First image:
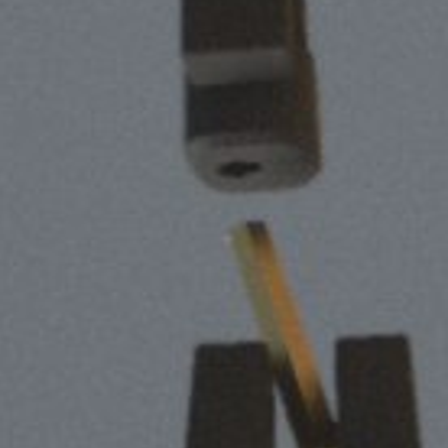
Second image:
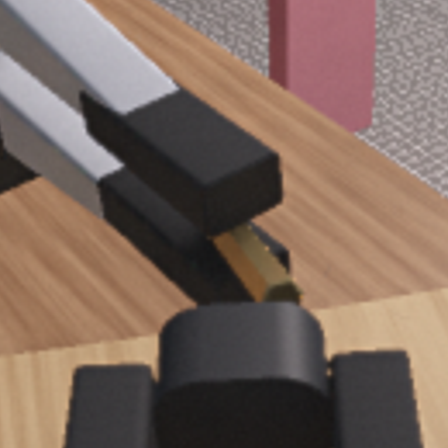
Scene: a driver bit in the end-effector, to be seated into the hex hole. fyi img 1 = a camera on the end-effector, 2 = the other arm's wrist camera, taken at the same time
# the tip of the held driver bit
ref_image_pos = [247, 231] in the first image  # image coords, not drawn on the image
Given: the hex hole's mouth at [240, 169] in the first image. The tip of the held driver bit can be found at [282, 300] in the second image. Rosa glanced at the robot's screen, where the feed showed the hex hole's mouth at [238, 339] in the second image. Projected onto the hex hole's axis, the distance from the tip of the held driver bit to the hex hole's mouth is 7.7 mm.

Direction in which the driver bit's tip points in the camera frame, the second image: [0.24, 0.24, -0.94]
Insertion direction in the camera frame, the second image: [-0.02, 0.53, -0.85]
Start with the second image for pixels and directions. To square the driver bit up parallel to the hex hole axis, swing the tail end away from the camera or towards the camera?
Towards
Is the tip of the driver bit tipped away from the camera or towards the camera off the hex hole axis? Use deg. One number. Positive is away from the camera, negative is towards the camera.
-17
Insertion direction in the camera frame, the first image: [-0.03, -0.92, 0.40]
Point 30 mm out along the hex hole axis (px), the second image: [237, 210]
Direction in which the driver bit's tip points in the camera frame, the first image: [-0.27, -0.72, 0.64]
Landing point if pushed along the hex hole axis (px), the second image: [284, 336]
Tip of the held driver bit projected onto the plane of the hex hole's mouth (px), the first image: [246, 184]
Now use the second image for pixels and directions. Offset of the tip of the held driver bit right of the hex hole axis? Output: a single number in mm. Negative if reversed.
6.6
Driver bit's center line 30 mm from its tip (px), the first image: [302, 397]
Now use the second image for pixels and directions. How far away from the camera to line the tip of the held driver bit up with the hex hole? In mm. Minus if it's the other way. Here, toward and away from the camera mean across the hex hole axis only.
0.2
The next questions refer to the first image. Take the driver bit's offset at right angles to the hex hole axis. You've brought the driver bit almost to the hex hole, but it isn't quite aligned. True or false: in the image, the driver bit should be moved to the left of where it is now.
True
